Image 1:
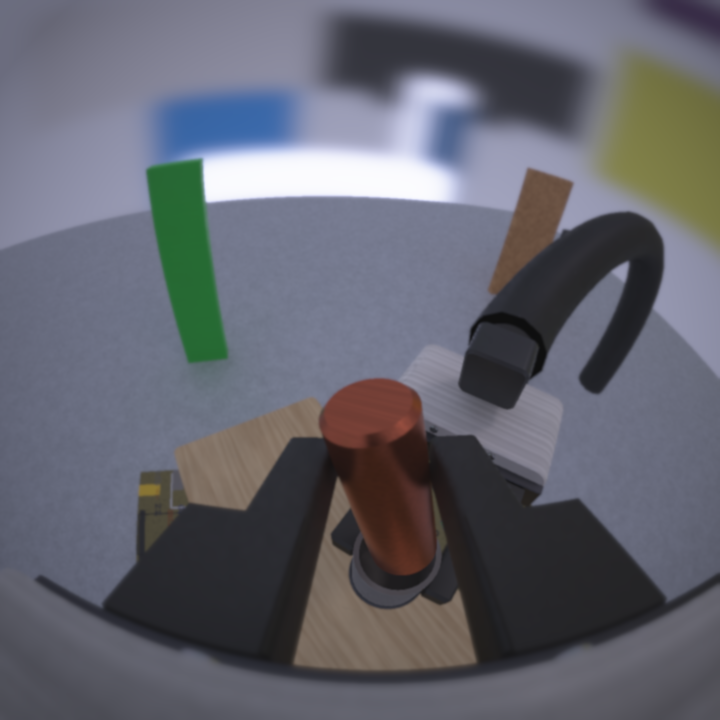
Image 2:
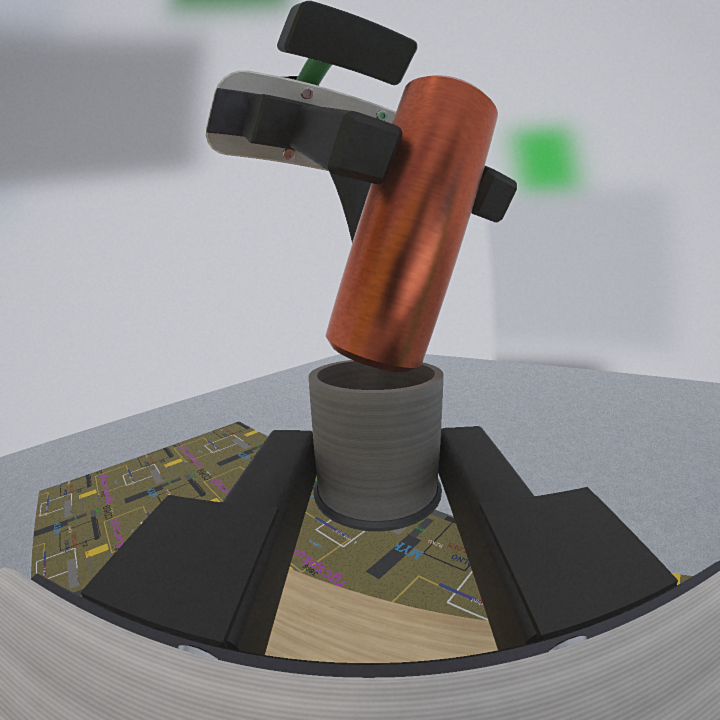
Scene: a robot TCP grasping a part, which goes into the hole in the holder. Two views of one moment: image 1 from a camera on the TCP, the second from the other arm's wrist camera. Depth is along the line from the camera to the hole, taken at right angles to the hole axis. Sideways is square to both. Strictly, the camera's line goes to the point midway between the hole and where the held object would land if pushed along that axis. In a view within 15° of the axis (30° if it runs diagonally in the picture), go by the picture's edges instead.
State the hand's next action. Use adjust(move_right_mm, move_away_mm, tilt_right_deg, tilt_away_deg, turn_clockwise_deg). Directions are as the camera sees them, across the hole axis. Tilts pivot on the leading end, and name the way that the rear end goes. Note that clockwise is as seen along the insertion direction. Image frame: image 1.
adjust(-1.1, -1.7, 18, -3, 0)

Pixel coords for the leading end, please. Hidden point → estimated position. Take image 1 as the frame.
[404, 548]

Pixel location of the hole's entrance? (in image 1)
[397, 553]

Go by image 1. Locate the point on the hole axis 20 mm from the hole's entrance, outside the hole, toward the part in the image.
[405, 538]

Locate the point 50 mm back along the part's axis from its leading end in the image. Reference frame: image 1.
[383, 464]

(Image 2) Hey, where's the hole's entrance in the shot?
[375, 372]

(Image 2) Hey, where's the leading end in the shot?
[371, 355]

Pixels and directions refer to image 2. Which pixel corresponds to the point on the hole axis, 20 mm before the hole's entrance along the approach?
[374, 294]

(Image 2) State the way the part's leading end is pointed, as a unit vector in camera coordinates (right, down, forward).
[-0.29, 0.93, 0.24]

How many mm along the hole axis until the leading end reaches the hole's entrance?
4.8 mm

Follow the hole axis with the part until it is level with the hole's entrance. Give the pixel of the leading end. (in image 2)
[372, 374]

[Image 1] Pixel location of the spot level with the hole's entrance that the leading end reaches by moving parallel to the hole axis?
[402, 551]

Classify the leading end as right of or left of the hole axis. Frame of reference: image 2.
left

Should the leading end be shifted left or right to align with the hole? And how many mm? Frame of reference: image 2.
right, 1.0 mm
